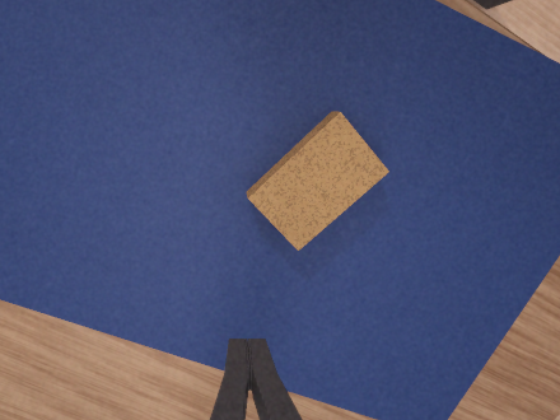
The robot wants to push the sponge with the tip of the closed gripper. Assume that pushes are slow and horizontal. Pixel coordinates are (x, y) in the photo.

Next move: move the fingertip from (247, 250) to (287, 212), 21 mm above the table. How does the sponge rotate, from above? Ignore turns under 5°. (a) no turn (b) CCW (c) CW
a
